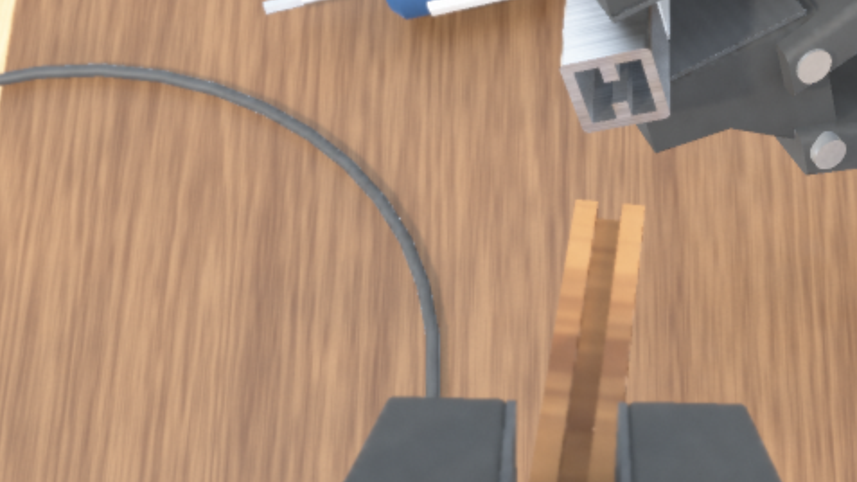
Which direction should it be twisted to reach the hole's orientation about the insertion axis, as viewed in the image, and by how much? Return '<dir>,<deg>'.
counterclockwise,17

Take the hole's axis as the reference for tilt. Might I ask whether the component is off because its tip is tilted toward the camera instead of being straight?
No

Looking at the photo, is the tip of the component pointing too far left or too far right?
It's pointing too far right.

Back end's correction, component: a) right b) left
a
